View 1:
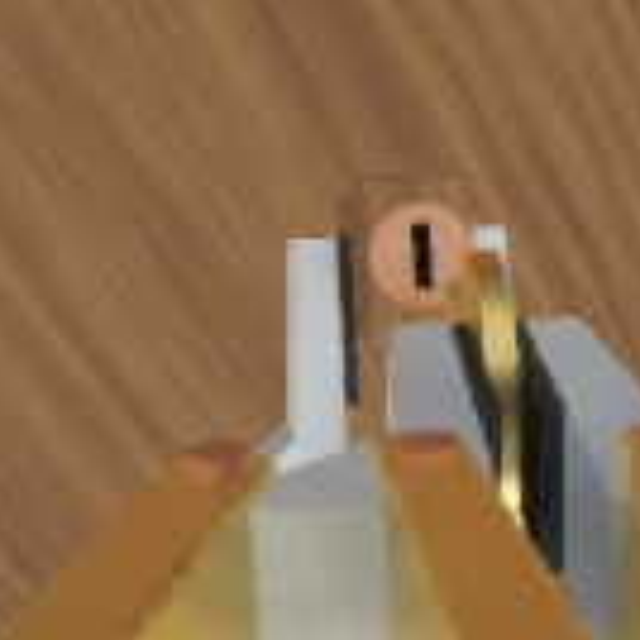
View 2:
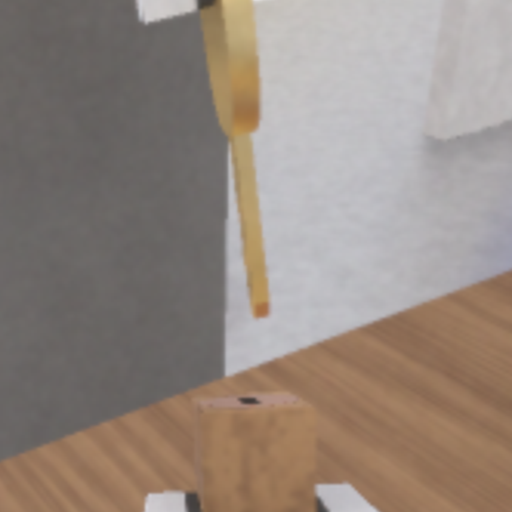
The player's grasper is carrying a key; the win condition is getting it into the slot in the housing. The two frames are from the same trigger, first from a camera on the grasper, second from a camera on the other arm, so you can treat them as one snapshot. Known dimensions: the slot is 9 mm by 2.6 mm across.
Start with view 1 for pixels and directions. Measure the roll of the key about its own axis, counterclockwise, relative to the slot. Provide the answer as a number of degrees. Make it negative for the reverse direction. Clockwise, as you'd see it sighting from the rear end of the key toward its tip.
0
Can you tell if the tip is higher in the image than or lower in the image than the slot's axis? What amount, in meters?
Lower, 0.0054 m
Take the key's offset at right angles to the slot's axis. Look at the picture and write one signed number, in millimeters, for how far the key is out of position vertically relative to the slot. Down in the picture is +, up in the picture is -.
+5.4 mm
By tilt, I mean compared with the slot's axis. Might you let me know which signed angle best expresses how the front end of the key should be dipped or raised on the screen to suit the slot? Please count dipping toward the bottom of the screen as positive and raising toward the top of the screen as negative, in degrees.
+18°
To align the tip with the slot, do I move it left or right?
Left
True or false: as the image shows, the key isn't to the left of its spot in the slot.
True
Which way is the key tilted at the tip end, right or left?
Right
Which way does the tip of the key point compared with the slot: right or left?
Right
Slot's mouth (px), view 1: (422, 255)
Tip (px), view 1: (452, 290)
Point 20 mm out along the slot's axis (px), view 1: (454, 243)
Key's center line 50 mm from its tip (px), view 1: (502, 435)
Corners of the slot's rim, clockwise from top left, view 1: (410, 223), (429, 222), (433, 287), (415, 289)
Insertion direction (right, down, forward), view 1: [-0.06, -0.02, 1.00]
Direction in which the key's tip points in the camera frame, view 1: [0.05, -0.33, 0.94]
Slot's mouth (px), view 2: (248, 401)
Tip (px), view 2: (260, 315)
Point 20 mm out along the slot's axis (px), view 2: (245, 257)
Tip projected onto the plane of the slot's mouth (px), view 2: (261, 404)
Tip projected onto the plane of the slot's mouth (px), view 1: (433, 294)
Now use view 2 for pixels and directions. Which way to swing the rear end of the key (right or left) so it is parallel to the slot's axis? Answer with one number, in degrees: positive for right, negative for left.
+6
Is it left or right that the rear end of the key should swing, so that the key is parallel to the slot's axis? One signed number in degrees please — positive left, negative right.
-6
